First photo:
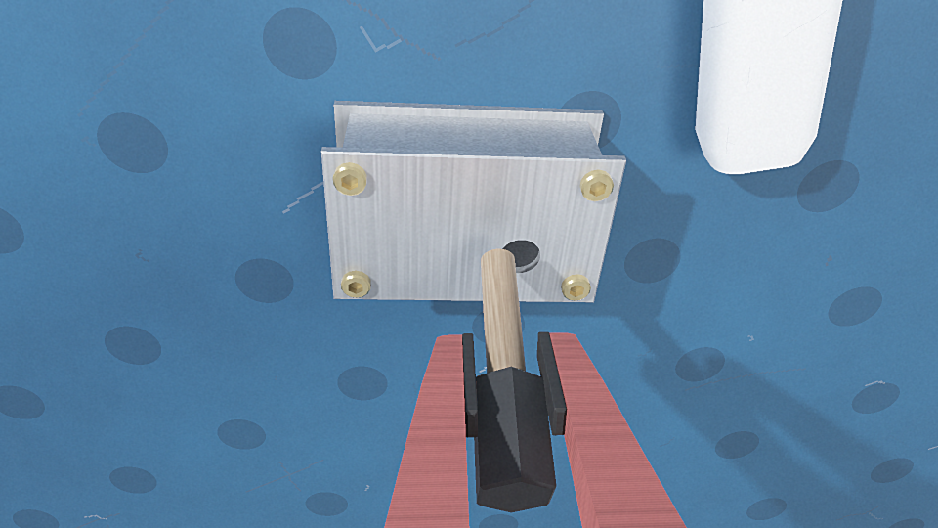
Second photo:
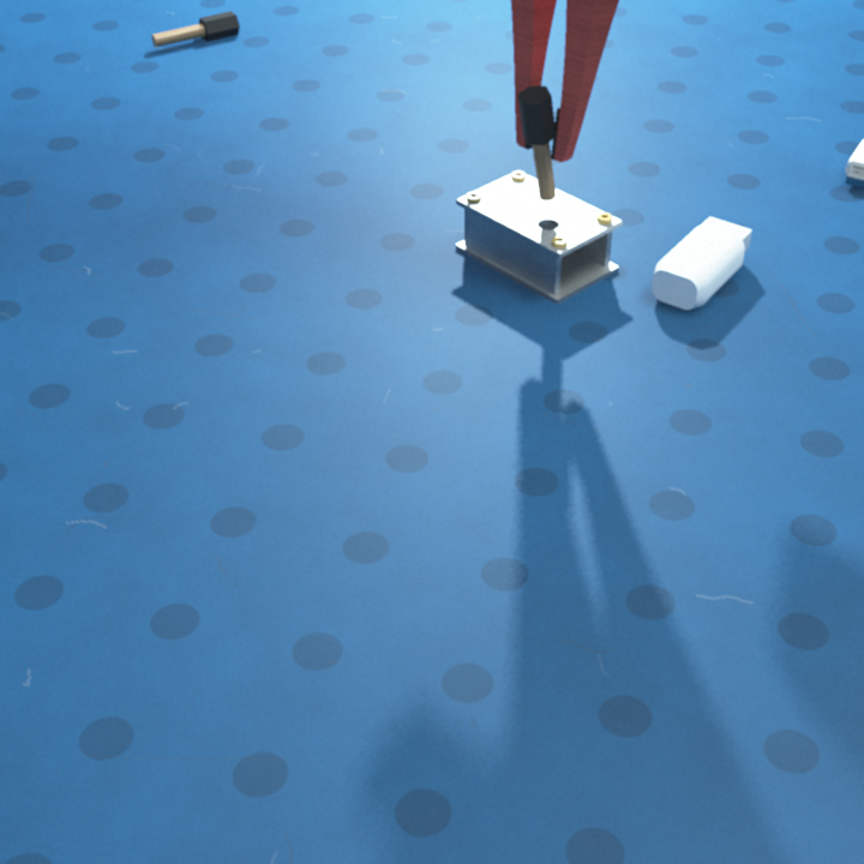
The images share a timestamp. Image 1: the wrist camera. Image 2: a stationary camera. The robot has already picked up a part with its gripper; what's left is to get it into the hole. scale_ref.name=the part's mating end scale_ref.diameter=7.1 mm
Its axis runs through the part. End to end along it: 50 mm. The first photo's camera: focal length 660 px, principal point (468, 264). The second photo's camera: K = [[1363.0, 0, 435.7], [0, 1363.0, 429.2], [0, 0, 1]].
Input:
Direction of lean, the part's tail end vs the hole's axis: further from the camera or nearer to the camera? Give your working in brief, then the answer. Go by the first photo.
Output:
If it were straight, the part would be seen about 38° from end-on
It's seen about 49° from end-on
Its tail end leans 49 - 38 = 11° further from the camera, so its tip points nearer to the camera
Final answer: further

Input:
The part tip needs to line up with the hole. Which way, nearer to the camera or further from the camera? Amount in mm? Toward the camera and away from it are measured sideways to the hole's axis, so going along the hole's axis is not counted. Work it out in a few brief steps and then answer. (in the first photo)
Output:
The first photo: tip at (497, 260), hole at (519, 256)
The second photo: tip at (547, 195), hole at (548, 224)
Let g be the gap along the axis, d the offset away from the first photo's camera, and s the offset to the right in the first photo
s ≈ -4.9 mm
In the first photo it looks -0.1 mm out along the axis: 0.61 g + 0.79 d + 0.02 s = -0.1
In the second photo it looks 11.8 mm out along the axis: 0.86 g - 0.44 d - 0.25 s = 11.8
Solving: g = 8.8 mm, d = -6.8 mm
Final answer: further, 6.8 mm

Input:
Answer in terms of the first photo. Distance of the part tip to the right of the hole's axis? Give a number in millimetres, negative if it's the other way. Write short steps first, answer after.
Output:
Tip at (497, 260), hole at (519, 256)
Gap along the axis ≈ 8.9 mm
Pushed straight in, it lands at (494, 235)
Its miss has a component of 22.0 px to the left
Scale that way ≈ 4.51 px/mm
Offset = 22.0 / 4.51 = 4.9 mm
Final answer: -4.9
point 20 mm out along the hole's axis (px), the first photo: (530, 316)
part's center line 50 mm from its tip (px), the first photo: (515, 497)
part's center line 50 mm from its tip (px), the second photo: (534, 94)
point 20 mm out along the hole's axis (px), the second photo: (550, 181)
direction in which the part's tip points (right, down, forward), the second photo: [0.16, 0.68, 0.72]
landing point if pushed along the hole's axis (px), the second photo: (546, 214)
